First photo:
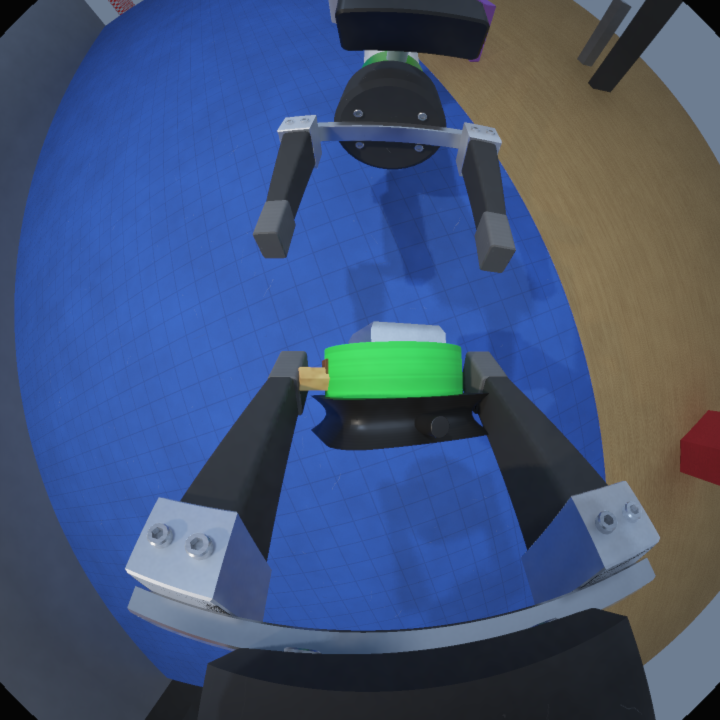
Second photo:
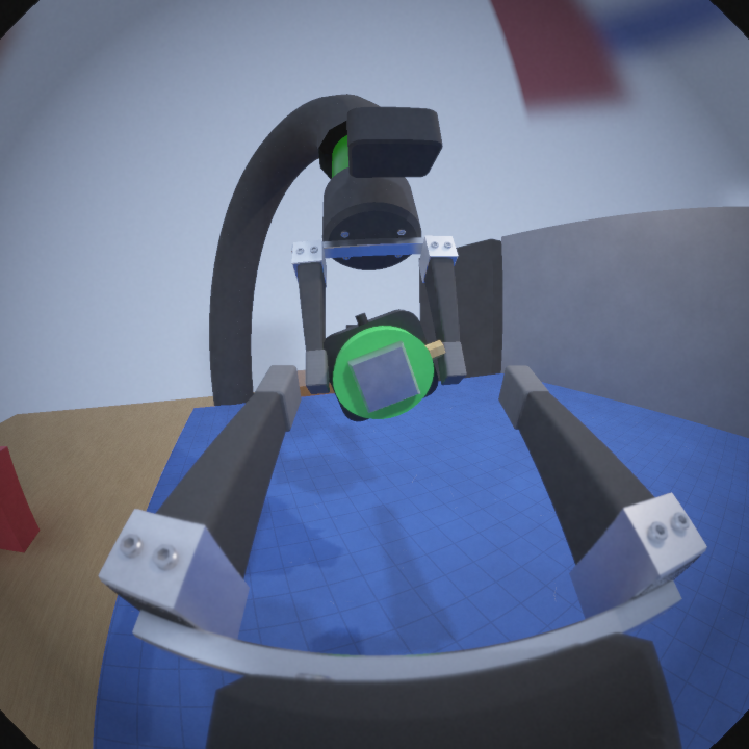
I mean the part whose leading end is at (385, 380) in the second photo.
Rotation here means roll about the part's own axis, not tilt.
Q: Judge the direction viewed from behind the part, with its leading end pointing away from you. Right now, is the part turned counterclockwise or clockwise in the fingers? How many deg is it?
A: Clockwise, 17.6 deg
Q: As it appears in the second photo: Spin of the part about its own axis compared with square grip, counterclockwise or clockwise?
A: Counterclockwise
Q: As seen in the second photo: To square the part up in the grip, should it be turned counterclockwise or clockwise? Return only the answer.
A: Clockwise
